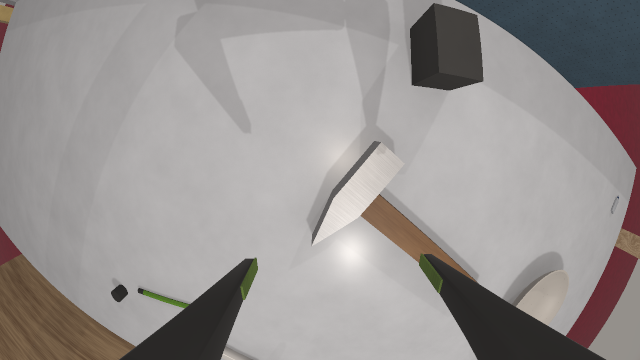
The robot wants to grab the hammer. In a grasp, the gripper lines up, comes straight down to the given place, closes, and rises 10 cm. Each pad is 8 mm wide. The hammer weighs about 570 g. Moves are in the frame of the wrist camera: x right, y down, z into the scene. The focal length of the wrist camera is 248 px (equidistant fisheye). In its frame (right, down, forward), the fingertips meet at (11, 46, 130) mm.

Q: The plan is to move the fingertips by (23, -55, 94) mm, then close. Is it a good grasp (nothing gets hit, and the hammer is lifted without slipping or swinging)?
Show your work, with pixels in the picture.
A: Open fingertips: (306, 170) and (405, 170)
Their height above the table: 7 mm
Way in: clear.
The fingers overlap it by 21 mm from their tips.
Width at the pads: 36 mm
Once gripped, the pads press on it about 25° from head-on.
Weight: about 570 g
Center of mass: (367, 197), 24 mm horizontally from the middle of where it's gripped
That's more twist than the pads can resist.
Answer: No.
